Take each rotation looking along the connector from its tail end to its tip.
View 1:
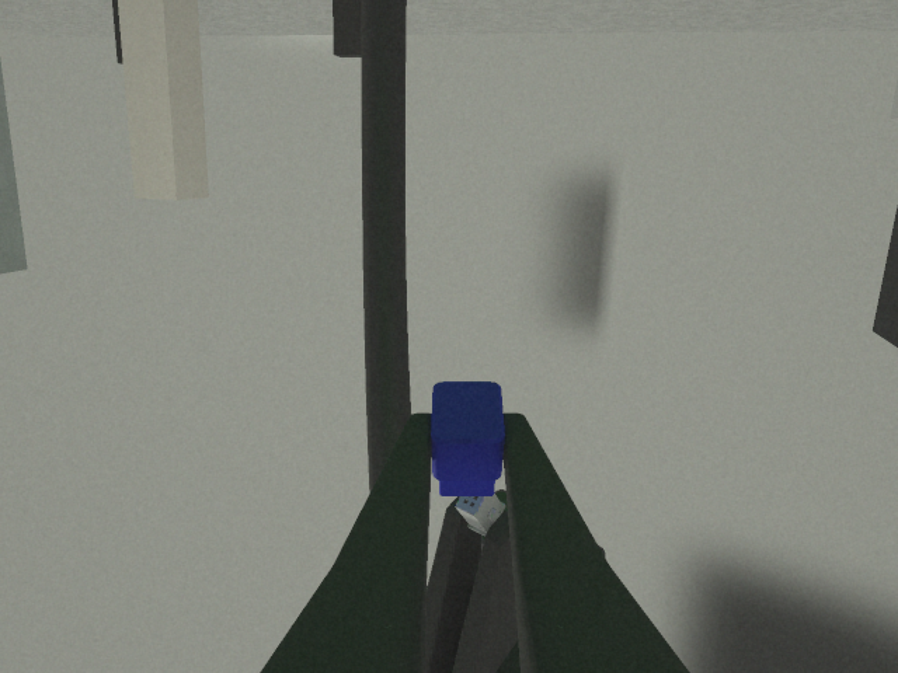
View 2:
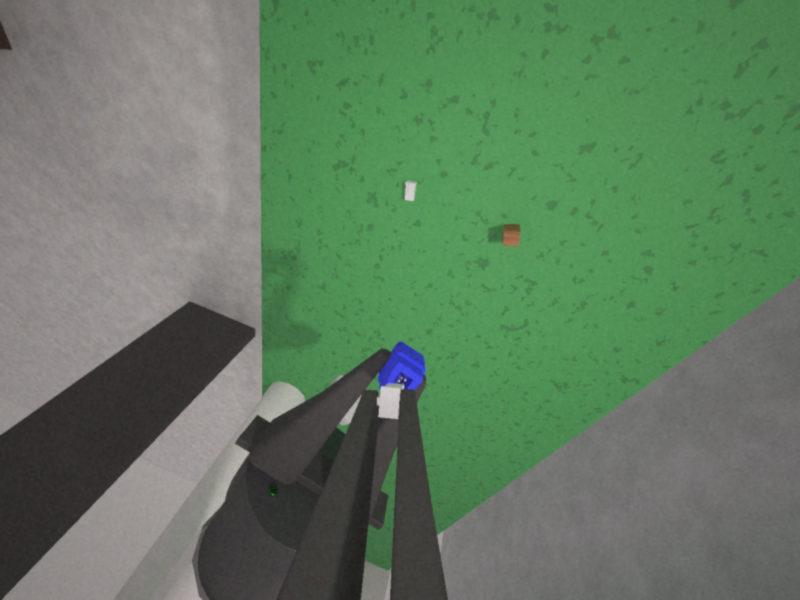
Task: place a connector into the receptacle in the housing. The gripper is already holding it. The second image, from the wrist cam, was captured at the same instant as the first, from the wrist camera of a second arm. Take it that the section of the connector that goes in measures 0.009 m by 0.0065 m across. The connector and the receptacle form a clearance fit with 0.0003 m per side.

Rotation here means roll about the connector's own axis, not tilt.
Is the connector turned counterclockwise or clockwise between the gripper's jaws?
clockwise
